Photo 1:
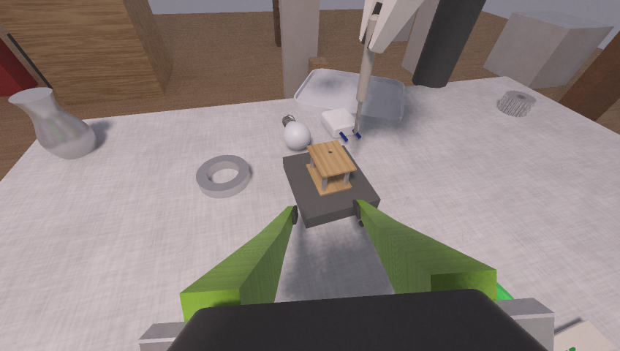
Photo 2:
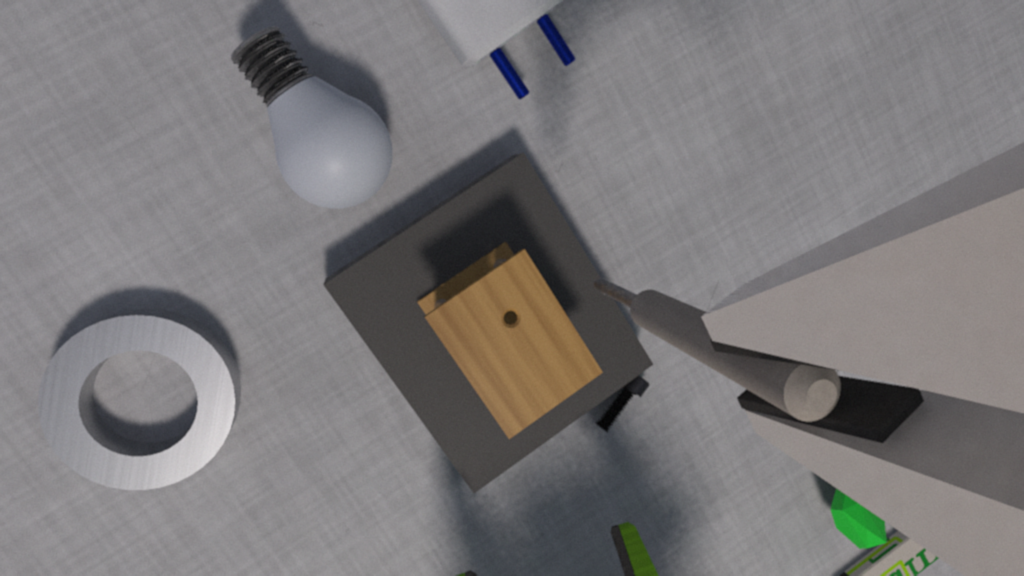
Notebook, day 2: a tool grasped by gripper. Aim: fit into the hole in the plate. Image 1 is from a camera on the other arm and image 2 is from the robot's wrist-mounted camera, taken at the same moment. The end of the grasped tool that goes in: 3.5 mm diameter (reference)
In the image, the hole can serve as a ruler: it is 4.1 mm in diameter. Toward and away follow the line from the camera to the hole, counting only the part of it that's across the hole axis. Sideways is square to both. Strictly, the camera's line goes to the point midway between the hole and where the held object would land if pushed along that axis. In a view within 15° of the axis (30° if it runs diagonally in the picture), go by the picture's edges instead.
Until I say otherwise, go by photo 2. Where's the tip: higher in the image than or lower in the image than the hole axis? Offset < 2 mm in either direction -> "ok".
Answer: Higher
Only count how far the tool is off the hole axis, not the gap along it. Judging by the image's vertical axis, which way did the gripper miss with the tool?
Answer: Up
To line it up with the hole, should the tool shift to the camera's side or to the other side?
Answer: the camera's side
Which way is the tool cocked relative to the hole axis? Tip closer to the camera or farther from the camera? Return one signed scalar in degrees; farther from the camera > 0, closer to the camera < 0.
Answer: 1
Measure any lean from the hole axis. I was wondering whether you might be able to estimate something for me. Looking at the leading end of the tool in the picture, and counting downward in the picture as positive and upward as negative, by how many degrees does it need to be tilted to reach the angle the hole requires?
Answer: +2°
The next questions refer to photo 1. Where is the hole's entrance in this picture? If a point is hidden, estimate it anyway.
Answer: [330, 151]
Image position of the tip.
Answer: [354, 135]
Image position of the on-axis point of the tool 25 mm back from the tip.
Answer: [358, 112]
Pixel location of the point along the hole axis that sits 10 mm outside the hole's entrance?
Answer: [331, 143]
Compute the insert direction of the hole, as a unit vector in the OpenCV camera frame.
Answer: [-0.03, 0.69, 0.72]
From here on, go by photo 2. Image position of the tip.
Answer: [594, 281]
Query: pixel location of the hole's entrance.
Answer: [511, 318]
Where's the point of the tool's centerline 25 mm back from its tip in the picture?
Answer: [627, 298]
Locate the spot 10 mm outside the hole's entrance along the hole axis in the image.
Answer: [519, 325]
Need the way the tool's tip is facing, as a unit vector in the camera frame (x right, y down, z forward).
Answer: [-0.19, -0.14, 0.97]
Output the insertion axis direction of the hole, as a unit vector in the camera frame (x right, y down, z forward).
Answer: [-0.21, -0.12, 0.97]
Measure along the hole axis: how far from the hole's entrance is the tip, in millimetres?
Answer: 14.1 mm
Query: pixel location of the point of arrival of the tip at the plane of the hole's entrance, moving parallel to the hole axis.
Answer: [578, 275]
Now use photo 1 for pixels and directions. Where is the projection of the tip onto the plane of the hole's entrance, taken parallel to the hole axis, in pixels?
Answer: [352, 147]
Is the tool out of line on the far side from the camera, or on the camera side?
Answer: On the far side from the camera, 10.8 mm.
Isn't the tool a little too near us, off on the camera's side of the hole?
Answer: No
